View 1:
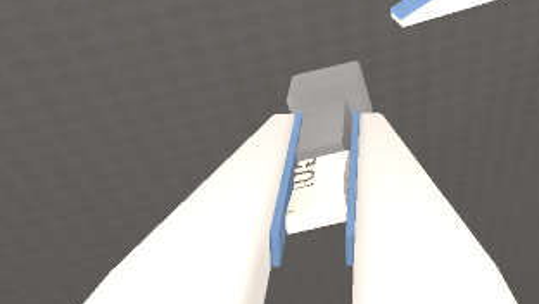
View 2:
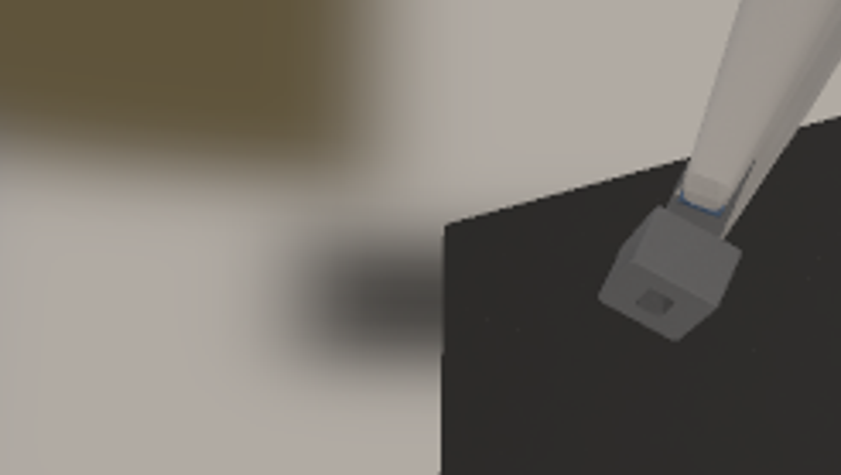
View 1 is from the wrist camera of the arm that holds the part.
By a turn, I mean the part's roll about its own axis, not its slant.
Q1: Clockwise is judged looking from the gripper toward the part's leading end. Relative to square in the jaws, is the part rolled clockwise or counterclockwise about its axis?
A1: Counterclockwise
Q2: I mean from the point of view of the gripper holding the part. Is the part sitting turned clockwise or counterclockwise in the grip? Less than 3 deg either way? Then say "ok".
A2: Counterclockwise
